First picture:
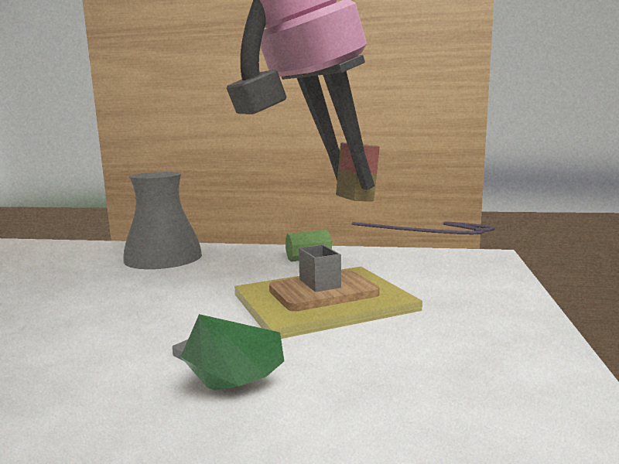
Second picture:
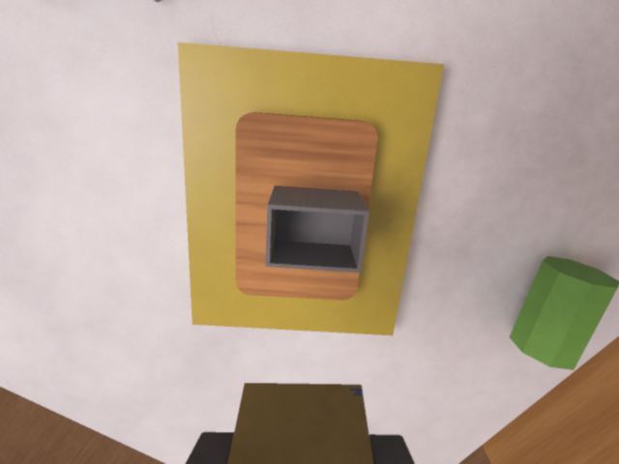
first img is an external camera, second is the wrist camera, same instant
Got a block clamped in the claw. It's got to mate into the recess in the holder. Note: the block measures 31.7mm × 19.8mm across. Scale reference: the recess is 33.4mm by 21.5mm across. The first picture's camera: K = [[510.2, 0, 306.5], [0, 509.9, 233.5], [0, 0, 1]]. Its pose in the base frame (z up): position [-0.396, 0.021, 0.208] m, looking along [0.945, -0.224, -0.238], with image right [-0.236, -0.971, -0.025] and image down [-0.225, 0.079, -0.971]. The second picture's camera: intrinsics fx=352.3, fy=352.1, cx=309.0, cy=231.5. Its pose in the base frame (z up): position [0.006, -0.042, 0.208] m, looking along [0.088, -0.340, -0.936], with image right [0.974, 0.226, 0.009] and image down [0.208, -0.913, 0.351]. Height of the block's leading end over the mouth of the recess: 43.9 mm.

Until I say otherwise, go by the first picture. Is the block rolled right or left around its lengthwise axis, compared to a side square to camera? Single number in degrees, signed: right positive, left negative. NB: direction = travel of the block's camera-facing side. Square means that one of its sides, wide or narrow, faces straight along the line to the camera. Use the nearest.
32
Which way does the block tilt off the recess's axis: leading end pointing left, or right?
left
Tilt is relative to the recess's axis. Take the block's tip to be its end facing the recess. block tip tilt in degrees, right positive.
-6
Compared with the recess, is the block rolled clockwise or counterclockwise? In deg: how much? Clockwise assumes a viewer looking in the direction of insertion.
counterclockwise, 3 degrees
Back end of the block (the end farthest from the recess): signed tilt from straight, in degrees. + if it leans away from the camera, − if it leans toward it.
2°
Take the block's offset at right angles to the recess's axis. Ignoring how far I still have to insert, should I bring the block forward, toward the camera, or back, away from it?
I should bring it forward.
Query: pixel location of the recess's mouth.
[319, 251]
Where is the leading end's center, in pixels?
[354, 198]
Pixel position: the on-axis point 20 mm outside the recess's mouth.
[318, 228]
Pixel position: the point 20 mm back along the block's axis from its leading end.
[356, 175]
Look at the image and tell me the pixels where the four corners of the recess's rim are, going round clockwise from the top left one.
[300, 248], [322, 245], [338, 254], [315, 257]
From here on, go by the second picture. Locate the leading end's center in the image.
[302, 405]
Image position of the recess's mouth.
[315, 239]
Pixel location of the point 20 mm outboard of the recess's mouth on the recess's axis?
[317, 263]
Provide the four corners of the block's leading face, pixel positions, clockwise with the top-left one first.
[247, 382], [358, 384], [353, 427], [251, 425]
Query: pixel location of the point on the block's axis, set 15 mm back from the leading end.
[301, 460]
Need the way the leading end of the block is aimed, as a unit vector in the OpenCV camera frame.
[0.01, -0.45, 0.89]
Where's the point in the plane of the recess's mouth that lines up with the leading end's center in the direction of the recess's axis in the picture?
[303, 316]
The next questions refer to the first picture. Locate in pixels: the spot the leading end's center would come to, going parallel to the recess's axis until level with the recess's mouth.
[354, 246]
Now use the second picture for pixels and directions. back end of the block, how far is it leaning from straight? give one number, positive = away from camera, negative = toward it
+6°
